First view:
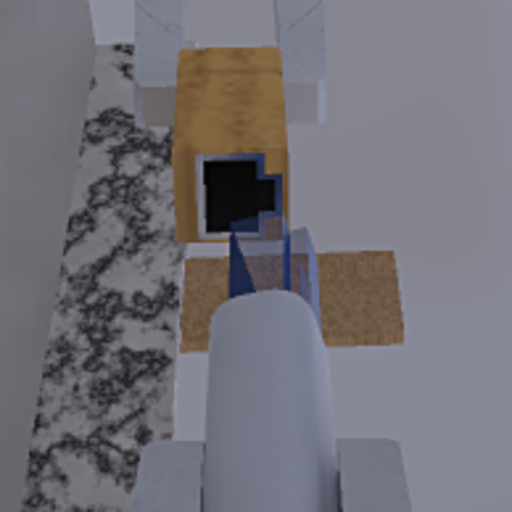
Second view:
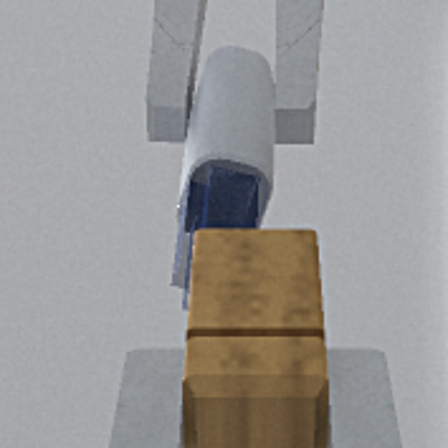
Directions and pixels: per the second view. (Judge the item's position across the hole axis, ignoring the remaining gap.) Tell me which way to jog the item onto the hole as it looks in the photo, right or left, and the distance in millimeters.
Right, 4.5 millimeters
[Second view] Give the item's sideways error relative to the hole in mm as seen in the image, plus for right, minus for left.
-4.5 mm
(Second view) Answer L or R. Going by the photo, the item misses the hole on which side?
L
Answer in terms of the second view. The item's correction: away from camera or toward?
Toward the camera.
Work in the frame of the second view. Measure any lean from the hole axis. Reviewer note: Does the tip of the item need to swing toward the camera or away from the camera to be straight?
The tip needs to swing 2° toward the camera.
